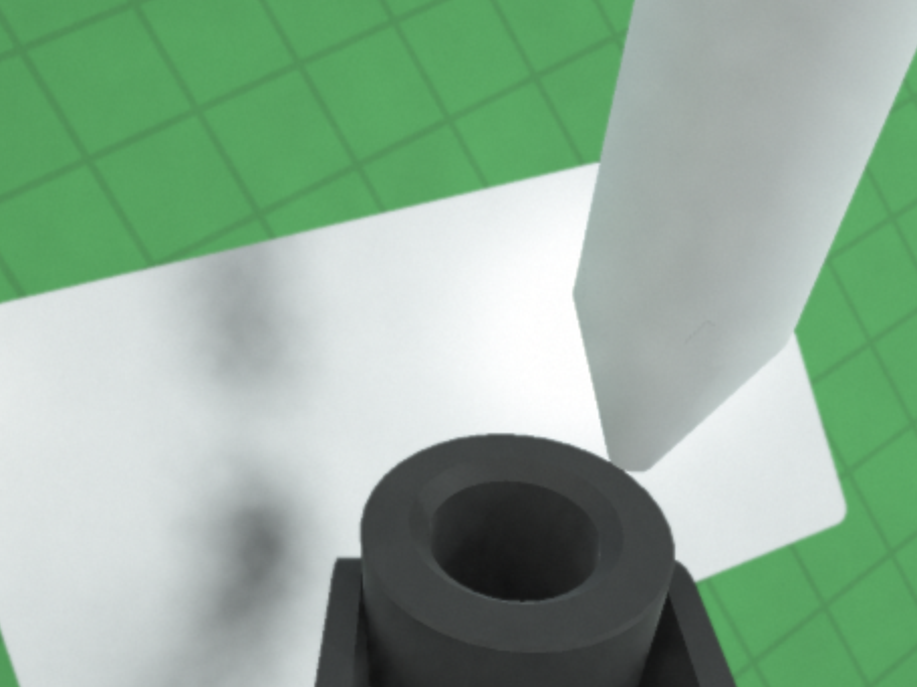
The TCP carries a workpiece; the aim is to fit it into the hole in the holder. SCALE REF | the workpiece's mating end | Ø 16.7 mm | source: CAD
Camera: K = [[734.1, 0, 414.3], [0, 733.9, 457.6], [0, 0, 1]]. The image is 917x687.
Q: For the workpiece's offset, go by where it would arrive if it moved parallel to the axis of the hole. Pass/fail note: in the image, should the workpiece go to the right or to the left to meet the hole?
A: To the left
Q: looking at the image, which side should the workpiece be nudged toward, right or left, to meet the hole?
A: left
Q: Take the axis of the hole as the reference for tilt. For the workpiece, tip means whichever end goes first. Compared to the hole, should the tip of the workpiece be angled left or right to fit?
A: Right.
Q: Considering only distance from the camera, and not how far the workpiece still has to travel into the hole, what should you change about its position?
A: Move it farther from the camera
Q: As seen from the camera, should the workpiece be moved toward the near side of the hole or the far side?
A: far
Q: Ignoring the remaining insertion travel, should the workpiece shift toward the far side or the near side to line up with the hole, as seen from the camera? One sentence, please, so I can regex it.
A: It should shift toward the far side.
